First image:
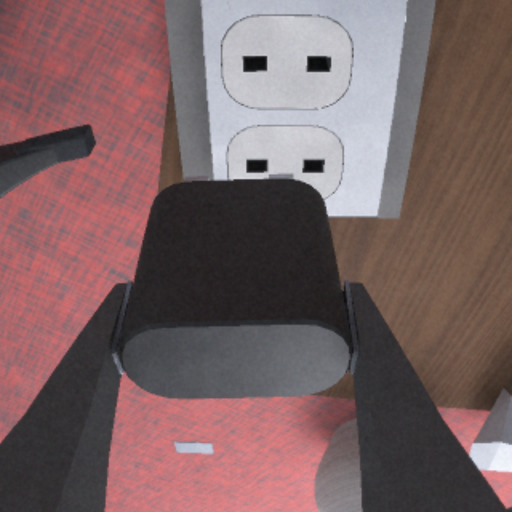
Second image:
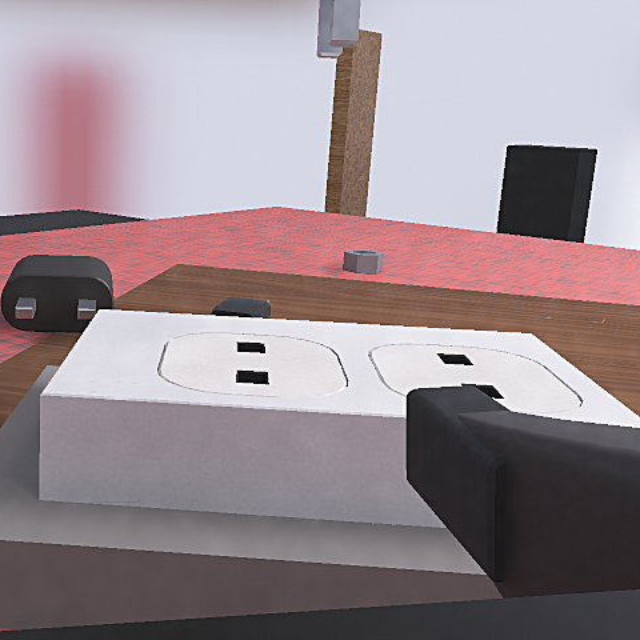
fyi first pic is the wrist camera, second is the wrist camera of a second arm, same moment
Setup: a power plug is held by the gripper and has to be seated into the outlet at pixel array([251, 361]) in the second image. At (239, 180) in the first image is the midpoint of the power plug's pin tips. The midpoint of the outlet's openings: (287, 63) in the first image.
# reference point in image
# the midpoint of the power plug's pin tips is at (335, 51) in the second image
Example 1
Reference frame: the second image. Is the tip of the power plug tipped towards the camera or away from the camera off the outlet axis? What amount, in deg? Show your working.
If it were straight, the power plug would be seen about 93° from end-on
It's seen about 95° from end-on
Its back end leans 95 - 93 = 2° away from the camera, so its tip points towards the camera
Answer: towards, 2°
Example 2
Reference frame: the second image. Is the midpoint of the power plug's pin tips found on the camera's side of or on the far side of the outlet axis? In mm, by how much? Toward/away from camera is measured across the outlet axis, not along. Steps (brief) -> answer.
The second image: tip at (335, 51), outlet at (251, 361)
The first image: tip at (239, 180), outlet at (287, 63)
Let g be the gap along the axis, d the offset away from the second image's camera, and s the offset to the right in the second image
s ≈ 11.3 mm
In the second image it looks 53.4 mm out along the axis: 0.96 g + 0.27 d - 0.01 s = 53.4
In the first image it looks -15.1 mm across the axis (right is positive): 0.99 d - 0.16 s = -15.1
Solving: g = 59.5 mm, d = -13.4 mm
Answer: camera's side, 13.4 mm
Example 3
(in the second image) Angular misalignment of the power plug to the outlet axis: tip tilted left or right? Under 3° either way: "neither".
neither
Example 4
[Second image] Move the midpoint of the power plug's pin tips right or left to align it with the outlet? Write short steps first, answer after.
Tip at (335, 51), outlet at (251, 361)
Gap along the axis ≈ 59.4 mm
Pushed straight in, it lands at (308, 385)
Its miss has a component of 58.8 px right
Scale that way ≈ 5.22 px/mm
Offset = 58.8 / 5.22 = 11.3 mm
Answer: left
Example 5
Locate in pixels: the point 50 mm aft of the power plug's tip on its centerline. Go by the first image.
(236, 319)
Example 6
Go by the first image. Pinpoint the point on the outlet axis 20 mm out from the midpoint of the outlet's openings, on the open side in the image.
(289, 85)
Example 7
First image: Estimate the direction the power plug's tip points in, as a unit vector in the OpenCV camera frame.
[-0.03, -0.73, 0.68]
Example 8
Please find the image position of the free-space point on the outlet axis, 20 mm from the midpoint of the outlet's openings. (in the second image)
(257, 263)
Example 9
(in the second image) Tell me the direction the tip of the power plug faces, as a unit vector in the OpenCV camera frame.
[-0.02, 0.98, 0.20]
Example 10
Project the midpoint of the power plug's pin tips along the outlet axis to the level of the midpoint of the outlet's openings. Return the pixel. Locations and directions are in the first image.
(246, 90)
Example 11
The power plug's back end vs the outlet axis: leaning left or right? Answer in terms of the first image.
right
